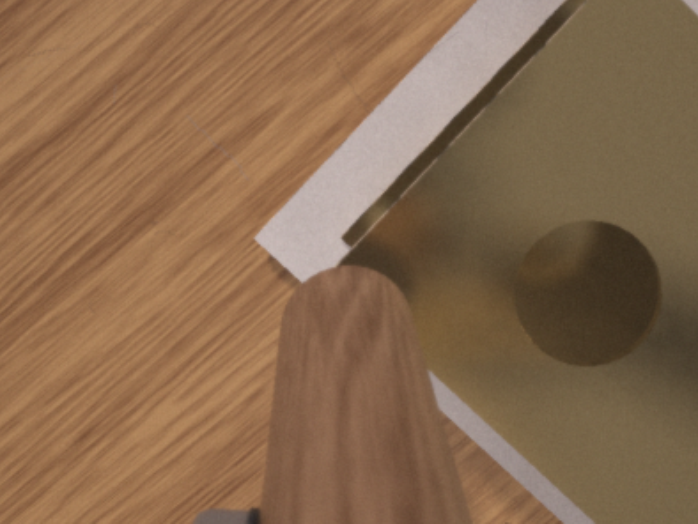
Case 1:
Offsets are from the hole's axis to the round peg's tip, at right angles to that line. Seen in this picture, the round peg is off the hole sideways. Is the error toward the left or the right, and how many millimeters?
Toward the left, 41.2 mm
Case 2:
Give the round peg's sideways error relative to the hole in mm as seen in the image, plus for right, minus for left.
-41.2 mm
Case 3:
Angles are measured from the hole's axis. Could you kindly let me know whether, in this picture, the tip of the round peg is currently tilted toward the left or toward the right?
The tip is tilted toward the left.
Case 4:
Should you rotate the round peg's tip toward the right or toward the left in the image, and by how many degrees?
Toward the right, 5°
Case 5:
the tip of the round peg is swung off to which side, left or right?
left
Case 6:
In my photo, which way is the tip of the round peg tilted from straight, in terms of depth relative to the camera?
Toward the camera
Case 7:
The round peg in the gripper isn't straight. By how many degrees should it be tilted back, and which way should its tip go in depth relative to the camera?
5°, tip away from the camera
